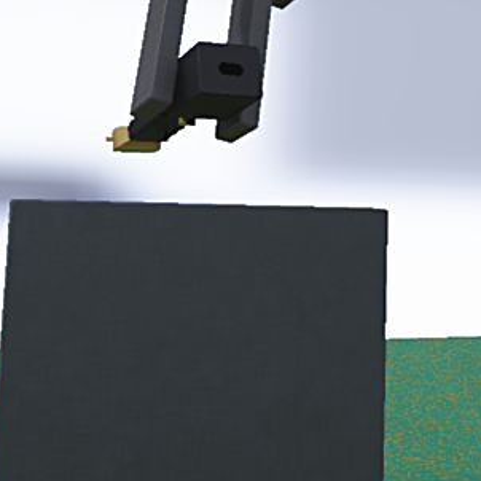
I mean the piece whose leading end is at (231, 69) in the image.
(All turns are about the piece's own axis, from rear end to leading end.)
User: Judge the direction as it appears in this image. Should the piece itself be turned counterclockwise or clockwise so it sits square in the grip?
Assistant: clockwise

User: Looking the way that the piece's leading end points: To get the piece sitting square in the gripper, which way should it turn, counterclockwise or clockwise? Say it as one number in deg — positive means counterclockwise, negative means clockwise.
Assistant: 12

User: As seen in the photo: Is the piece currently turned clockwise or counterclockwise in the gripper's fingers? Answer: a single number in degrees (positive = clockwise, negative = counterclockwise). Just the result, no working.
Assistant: -12

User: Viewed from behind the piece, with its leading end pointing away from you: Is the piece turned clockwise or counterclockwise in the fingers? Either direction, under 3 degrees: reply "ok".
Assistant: clockwise
